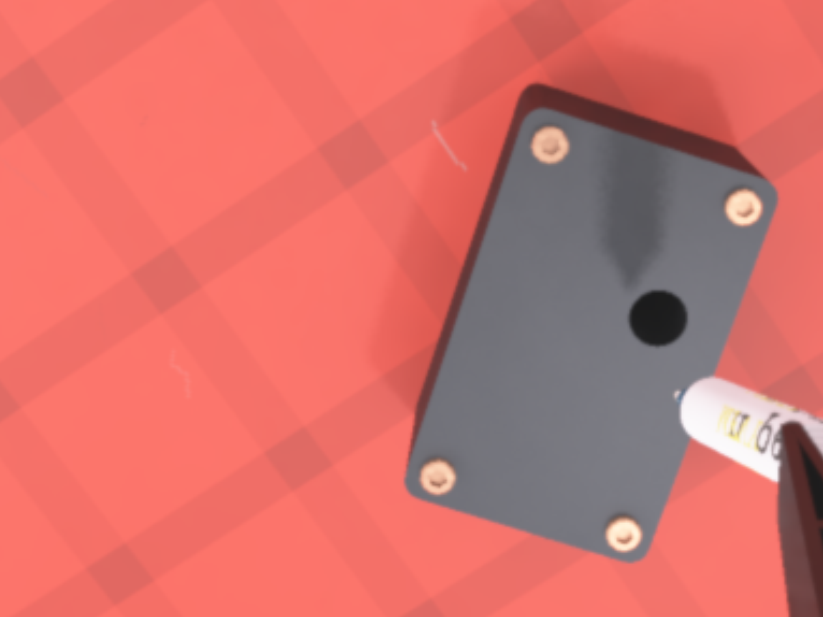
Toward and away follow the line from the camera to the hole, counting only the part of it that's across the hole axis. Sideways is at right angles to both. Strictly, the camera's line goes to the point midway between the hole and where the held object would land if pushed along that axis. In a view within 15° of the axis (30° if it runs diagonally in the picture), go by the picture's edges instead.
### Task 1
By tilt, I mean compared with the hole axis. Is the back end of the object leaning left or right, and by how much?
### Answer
Right, 16°
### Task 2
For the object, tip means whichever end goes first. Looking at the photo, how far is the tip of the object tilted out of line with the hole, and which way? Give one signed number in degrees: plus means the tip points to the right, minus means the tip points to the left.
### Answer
-16°
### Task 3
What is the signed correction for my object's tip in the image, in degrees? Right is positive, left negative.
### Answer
16°
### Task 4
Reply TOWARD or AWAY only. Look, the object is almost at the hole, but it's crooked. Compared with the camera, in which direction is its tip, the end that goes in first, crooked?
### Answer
AWAY
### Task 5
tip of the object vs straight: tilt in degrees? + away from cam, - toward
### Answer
+5°
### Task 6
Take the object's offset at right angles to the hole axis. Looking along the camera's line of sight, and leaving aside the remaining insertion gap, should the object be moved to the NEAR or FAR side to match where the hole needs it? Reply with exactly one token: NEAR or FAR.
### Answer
NEAR
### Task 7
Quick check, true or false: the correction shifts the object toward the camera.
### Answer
True
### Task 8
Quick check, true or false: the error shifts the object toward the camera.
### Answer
False
